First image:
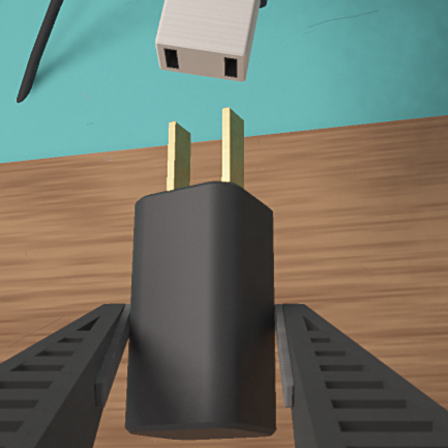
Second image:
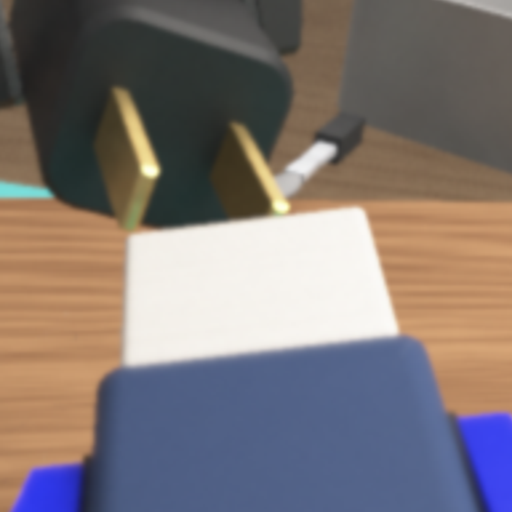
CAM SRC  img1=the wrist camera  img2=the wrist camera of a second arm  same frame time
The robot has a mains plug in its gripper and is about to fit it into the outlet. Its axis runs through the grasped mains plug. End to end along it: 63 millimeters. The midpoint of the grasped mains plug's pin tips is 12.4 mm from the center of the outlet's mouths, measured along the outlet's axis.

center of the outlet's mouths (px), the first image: (201, 63)
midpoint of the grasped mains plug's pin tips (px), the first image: (206, 120)
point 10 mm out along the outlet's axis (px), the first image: (192, 105)
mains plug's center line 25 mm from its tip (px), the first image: (204, 234)
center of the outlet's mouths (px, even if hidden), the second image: (250, 279)
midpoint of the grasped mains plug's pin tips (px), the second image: (205, 219)
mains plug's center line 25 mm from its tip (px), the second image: (158, 110)
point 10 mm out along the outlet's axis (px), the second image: (243, 220)
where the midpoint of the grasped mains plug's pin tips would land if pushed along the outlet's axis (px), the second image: (210, 293)
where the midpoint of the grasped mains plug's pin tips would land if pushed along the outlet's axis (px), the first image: (217, 67)
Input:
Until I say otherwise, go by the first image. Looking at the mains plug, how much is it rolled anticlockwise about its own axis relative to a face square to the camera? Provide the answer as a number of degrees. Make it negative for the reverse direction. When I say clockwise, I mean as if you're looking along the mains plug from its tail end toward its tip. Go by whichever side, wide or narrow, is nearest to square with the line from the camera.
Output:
30.7
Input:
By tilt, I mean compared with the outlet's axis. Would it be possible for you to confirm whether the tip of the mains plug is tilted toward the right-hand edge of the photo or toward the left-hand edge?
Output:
It is tilted toward the left-hand edge.
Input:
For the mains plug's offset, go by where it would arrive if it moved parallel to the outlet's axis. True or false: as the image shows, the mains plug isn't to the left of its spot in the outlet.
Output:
True
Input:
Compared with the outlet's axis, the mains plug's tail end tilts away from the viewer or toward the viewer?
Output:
toward
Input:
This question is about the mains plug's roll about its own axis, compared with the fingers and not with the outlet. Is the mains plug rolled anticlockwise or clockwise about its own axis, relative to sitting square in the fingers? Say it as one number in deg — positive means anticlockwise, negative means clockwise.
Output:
28.0
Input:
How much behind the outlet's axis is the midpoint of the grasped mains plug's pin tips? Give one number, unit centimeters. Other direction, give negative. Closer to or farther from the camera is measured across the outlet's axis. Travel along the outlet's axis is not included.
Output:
0.03
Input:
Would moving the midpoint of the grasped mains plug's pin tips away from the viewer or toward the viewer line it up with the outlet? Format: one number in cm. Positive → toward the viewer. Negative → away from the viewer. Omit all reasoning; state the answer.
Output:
0.03
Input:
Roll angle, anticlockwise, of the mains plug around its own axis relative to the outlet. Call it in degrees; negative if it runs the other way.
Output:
28.0
